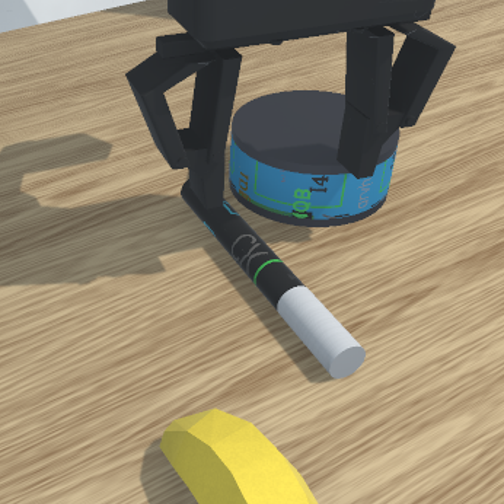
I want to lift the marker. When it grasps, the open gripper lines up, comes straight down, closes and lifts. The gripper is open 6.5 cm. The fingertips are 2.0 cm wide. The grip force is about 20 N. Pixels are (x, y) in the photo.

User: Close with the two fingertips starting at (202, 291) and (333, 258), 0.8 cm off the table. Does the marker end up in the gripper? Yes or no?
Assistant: Yes
